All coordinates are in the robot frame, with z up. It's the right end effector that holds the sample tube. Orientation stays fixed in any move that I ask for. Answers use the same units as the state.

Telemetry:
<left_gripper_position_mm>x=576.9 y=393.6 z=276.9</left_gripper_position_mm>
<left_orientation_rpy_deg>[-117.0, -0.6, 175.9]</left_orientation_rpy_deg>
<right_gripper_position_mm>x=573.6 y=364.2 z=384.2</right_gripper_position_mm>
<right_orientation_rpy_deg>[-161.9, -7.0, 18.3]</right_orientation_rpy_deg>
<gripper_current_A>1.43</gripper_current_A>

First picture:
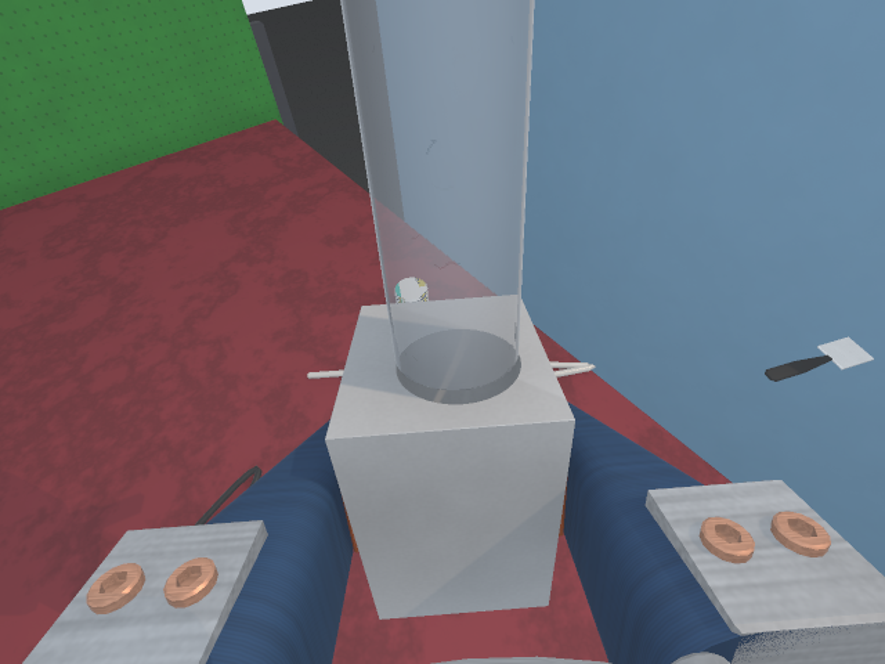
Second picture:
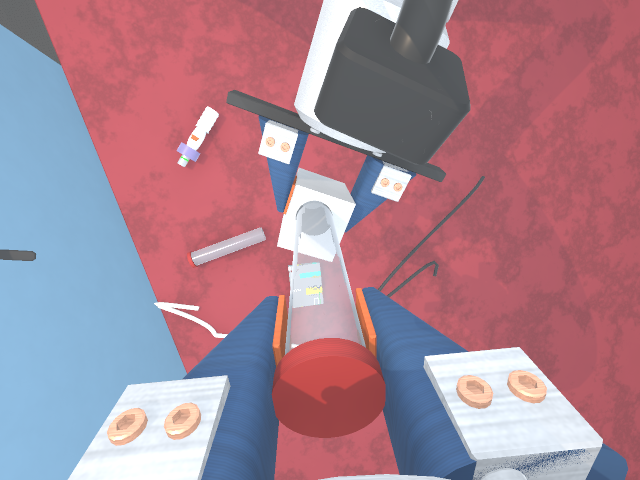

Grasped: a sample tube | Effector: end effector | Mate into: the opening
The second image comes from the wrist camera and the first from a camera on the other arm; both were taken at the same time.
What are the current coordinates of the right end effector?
x=573.6 y=364.2 z=384.2
